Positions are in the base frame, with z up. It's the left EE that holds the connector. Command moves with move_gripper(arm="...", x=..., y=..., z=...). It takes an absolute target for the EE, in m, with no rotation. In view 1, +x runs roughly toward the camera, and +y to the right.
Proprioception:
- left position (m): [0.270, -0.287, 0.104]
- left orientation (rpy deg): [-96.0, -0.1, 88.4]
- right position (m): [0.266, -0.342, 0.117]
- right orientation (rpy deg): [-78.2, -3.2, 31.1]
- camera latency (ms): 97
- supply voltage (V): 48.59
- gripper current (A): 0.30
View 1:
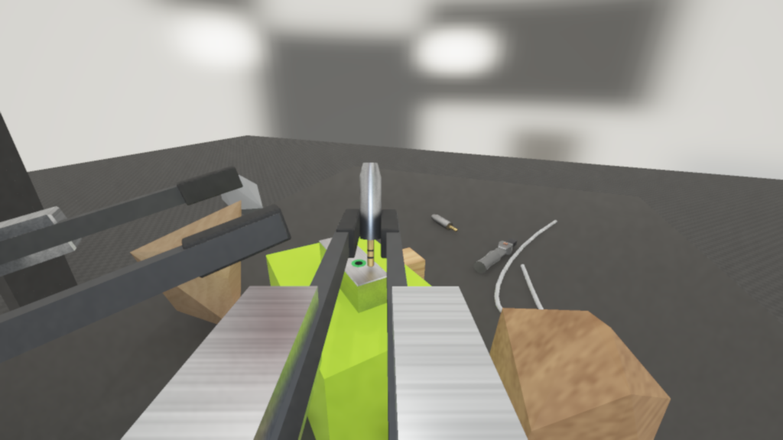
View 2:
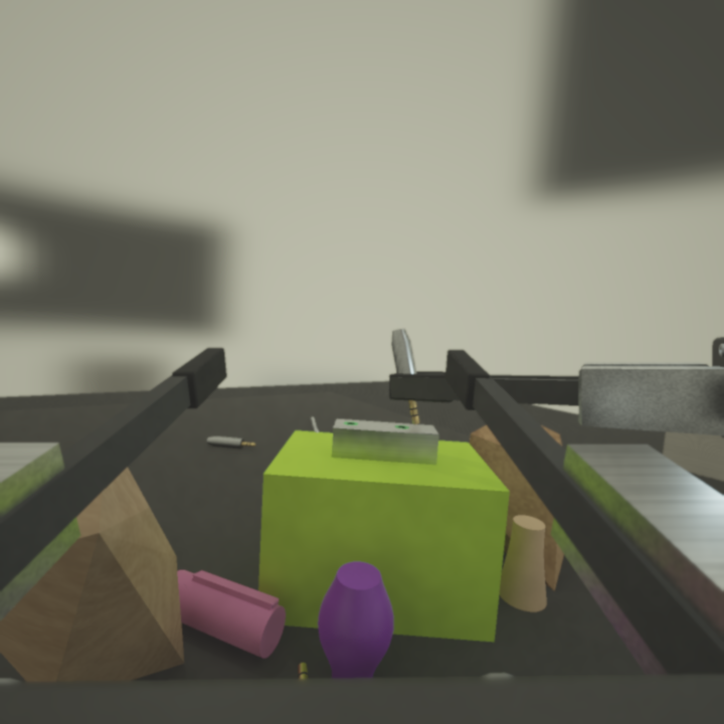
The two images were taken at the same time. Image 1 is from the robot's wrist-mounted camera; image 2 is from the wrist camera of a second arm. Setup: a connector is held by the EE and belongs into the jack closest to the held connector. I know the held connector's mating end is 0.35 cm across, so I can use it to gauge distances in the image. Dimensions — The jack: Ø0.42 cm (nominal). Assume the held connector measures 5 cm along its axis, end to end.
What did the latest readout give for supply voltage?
48.59 V
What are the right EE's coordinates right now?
[0.266, -0.342, 0.117]
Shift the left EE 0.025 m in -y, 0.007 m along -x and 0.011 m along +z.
move_gripper(arm="left", x=0.263, y=-0.312, z=0.115)
